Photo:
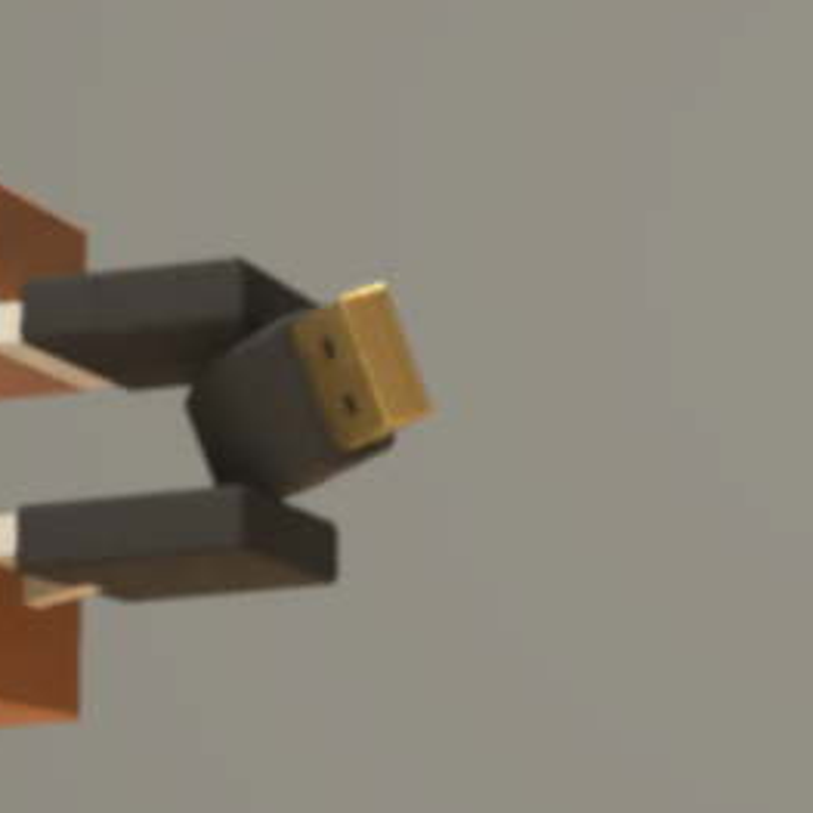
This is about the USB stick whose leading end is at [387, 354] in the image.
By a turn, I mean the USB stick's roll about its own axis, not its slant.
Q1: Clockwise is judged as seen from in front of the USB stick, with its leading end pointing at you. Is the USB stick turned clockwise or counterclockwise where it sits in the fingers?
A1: counterclockwise
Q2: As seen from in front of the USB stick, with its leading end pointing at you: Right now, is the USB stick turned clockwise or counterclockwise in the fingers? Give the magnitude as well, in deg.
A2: 21° counterclockwise
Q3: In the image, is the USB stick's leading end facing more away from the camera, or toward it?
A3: toward
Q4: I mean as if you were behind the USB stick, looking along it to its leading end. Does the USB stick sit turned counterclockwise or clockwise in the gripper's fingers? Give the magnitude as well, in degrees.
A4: 21° clockwise
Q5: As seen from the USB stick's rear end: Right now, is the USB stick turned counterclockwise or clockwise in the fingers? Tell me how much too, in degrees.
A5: 21° clockwise
